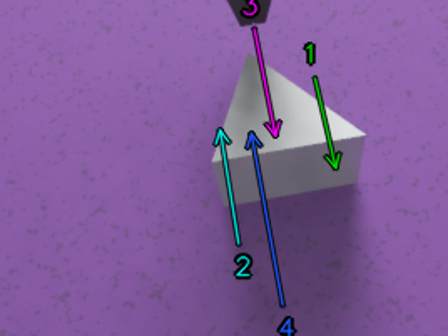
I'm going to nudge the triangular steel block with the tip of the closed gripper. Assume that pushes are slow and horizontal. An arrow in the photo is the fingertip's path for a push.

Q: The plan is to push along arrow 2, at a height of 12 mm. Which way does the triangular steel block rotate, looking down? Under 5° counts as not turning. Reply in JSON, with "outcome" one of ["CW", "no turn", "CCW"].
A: {"outcome": "CW"}
